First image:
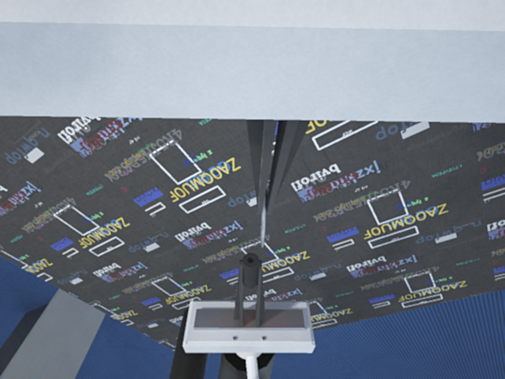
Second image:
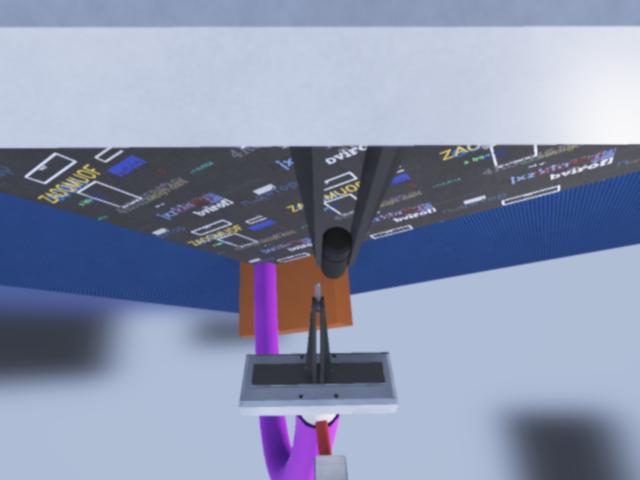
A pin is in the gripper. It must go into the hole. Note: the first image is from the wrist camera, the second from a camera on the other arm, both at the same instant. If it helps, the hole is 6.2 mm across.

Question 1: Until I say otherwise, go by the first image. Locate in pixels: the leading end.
[262, 247]

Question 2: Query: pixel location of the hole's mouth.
[250, 259]

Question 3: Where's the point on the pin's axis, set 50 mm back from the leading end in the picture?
[264, 204]

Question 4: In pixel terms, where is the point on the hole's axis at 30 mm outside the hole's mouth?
[251, 238]

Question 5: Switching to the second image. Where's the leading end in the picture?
[317, 283]

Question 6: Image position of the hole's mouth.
[333, 266]

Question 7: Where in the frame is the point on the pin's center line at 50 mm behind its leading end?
[318, 301]

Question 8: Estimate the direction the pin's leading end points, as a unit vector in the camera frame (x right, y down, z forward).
[0.00, -0.40, -0.92]

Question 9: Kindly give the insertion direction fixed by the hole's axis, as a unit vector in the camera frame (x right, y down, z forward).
[0.01, -0.41, -0.91]

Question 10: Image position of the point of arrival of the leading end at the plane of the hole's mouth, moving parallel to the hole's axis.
[317, 271]

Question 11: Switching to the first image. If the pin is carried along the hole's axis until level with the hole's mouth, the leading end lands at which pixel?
[261, 262]

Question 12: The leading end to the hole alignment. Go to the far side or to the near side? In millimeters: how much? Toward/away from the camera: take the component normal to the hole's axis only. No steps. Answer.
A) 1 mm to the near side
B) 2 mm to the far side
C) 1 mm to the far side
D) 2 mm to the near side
B

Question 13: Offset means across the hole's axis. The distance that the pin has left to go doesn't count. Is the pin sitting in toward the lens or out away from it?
in

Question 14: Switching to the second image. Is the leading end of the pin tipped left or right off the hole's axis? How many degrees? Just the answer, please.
left, 1°

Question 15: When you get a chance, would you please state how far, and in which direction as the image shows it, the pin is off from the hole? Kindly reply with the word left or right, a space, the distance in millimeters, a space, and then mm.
left 9 mm
